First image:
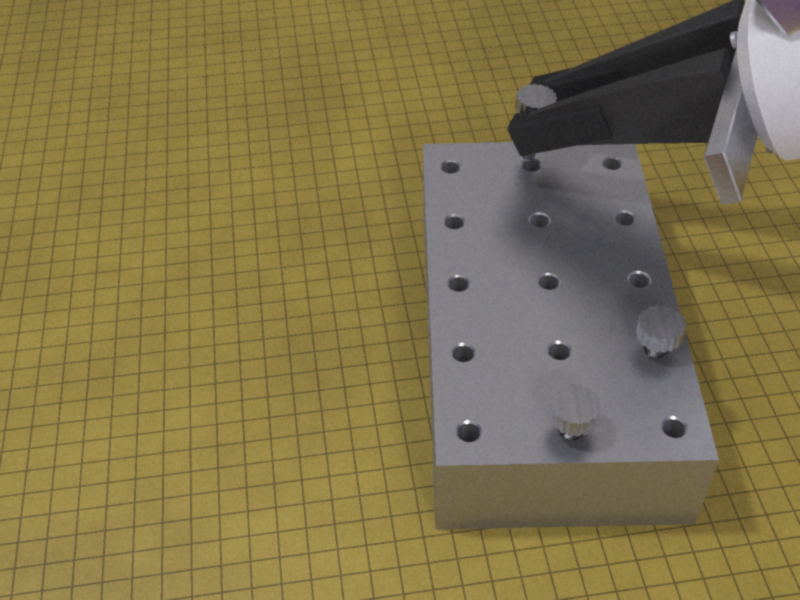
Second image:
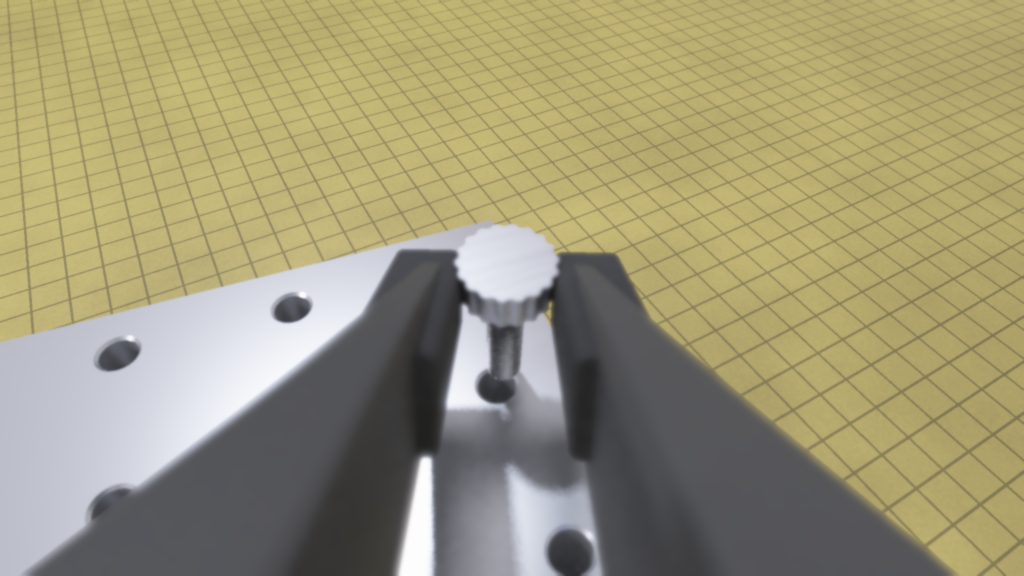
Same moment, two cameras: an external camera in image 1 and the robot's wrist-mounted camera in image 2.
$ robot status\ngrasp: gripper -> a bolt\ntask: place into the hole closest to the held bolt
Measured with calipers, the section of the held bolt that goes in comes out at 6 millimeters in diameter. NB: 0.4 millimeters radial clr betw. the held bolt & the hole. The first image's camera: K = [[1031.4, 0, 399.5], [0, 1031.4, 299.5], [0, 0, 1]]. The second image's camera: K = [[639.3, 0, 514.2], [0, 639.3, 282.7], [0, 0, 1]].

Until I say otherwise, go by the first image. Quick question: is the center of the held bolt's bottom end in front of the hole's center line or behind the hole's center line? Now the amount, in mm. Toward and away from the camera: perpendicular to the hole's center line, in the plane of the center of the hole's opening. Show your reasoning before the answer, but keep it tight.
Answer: The first image: tip at [527, 156], hole at [531, 164]
The second image: tip at [503, 366], hole at [497, 384]
Let g be the gap along the axis, d the offset away from the first image's camera, and s the offset to the right in the first image
s ≈ -1.8 mm
In the first image it looks 3.0 mm out along the axis: 0.77 g + 0.64 d = 3.0
In the second image it looks 1.2 mm across the axis (right is positive): 0.98 d + 0.2 s = 1.2
Solving: g = 2.6 mm, d = 1.6 mm
Final answer: 1.6 mm behind
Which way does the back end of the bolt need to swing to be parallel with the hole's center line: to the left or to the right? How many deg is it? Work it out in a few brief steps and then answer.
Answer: Tip at [527, 156]
20 mm back along its center line: [534, 113]
If it were straight, that would be at [531, 113]
The difference has a component of 3.0 px to the right
At about 2.79 px/mm, that's 3.0 / 2.79 = 1.1 mm
Its back end leans asin(1.1 / 20) = 3° that way, so its tip points to the left
Final answer: 3° left
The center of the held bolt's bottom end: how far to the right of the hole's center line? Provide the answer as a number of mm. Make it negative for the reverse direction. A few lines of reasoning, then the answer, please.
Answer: Tip at [527, 156], hole at [531, 164]
Gap along the axis ≈ 2.5 mm
Pushed straight in, it lands at [526, 161]
Its miss has a component of 4.9 px to the left
Scale that way ≈ 2.68 px/mm
Offset = 4.9 / 2.68 = 1.8 mm
Final answer: -1.8
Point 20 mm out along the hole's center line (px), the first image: [535, 121]
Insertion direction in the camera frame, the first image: [0.02, 0.68, 0.73]
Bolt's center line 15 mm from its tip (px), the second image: [505, 314]
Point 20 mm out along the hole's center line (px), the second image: [497, 310]
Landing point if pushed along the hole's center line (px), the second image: [503, 374]
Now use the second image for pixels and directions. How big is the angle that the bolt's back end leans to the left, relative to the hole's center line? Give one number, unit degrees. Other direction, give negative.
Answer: -1
